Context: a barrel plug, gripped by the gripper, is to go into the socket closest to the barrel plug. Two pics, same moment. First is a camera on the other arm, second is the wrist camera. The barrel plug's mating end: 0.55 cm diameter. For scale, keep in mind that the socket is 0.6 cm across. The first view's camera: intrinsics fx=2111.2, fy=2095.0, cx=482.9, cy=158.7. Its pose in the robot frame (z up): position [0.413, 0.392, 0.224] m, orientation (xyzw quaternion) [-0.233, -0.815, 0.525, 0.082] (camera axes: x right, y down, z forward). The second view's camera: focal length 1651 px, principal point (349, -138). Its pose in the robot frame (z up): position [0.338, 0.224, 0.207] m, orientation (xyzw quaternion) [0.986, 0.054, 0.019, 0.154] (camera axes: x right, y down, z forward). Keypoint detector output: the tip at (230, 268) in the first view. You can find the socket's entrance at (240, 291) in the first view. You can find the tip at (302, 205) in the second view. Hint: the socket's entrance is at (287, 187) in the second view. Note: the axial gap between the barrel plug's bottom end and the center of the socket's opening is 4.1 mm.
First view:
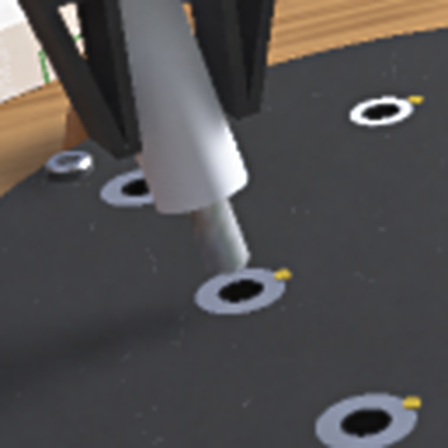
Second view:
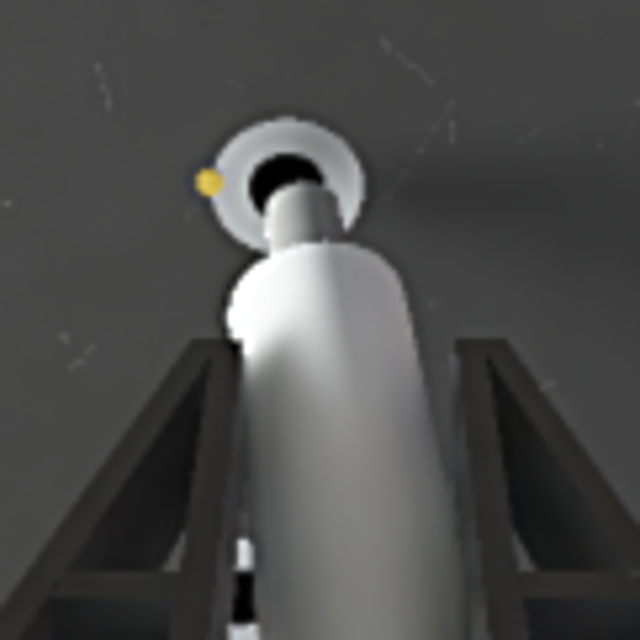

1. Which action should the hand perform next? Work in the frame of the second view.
Tilt the barrel plug's rear end 6° left and 10° closer to the camera, pivoting on its tip. Shift the barrel plug 1.2 mm left and 0.9 mm farther from the camera. Then slide it straight in.
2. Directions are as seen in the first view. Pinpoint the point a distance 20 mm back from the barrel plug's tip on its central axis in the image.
(176, 127)
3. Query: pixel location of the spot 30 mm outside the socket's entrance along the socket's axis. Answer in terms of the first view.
(201, 79)
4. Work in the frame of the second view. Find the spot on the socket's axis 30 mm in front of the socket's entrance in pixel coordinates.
(279, 440)
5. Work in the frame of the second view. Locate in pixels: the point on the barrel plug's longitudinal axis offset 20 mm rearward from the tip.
(333, 411)
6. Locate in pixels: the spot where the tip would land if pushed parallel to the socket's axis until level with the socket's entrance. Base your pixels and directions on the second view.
(302, 177)
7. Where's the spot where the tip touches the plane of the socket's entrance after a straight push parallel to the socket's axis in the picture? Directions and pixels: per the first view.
(235, 297)
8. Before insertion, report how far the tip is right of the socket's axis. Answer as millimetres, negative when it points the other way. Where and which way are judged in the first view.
-0.7
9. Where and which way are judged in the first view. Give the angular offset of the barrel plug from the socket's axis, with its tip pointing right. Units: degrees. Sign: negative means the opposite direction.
9
